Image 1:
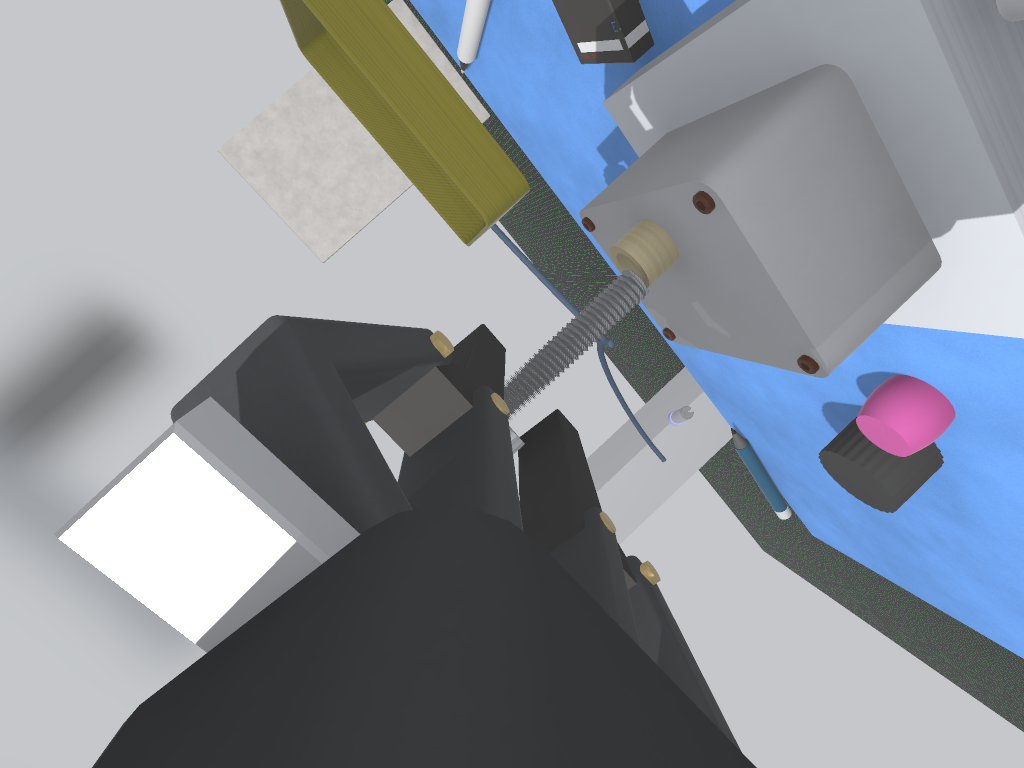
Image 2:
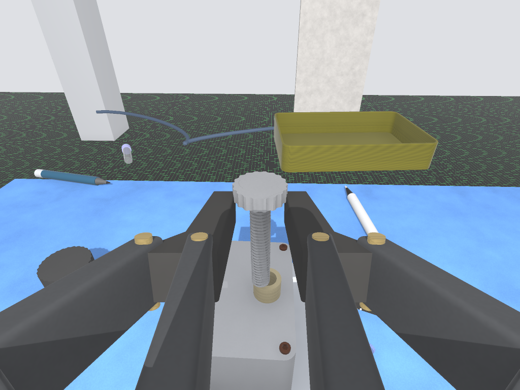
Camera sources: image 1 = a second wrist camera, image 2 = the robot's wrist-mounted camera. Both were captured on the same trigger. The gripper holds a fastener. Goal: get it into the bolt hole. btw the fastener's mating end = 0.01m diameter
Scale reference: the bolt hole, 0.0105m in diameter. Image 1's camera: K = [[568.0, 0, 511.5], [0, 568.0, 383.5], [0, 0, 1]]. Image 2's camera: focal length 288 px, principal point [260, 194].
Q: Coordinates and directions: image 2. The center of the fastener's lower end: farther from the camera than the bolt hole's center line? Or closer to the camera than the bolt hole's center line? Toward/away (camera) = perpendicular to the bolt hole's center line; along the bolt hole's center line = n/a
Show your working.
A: Image 2: tip at [260, 280], bolt hole at [267, 278]
Image 1: tip at [636, 282], bolt hole at [629, 267]
Let g be the gap along the axis, d the offset away from image 2's camera, and s the offset to the right in image 2
s ≈ -3.6 mm
In image 2 it looks -1.4 mm out along the axis: 0.65 g + 0.76 d + 0.01 s = -1.4
In image 1 it looks 1.1 mm out along the axis: 0.94 g + 0.32 d - 0.09 s = 1.1
Solving: g = 2.0 mm, d = -3.5 mm
=> Closer

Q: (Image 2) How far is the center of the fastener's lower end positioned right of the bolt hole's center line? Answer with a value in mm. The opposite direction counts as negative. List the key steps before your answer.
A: Tip at [260, 280], bolt hole at [267, 278]
Gap along the axis ≈ 2.1 mm
Pushed straight in, it lands at [260, 283]
Its miss has a component of 6.4 px left
Scale that way ≈ 1.81 px/mm
Offset = 6.4 / 1.81 = 3.5 mm
=> -3.5

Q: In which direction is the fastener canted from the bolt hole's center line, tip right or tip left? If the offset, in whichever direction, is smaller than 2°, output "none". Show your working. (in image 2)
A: Tip at [260, 280]
50 mm back along its center line: [260, 204]
If it were straight, that would be at [260, 205]
The difference has a component of 0.8 px left
At about 2.22 px/mm, that's 0.8 / 2.22 = 0.4 mm
Its rear end leans asin(0.4 / 50) = 0° that way
=> none

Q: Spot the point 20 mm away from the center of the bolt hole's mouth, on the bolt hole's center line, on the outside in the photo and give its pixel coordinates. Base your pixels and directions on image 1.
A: [578, 314]

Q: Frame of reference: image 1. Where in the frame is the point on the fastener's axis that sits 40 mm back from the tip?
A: [533, 377]

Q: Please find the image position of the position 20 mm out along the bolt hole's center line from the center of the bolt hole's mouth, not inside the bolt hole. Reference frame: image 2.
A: [267, 252]

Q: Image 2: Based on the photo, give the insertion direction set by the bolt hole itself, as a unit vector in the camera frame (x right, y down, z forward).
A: [0.00, 0.84, 0.55]

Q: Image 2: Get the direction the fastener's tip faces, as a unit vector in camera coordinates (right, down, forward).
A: [0.01, 0.85, 0.53]

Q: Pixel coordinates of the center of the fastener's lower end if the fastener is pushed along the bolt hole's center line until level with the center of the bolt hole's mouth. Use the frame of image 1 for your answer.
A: [642, 277]
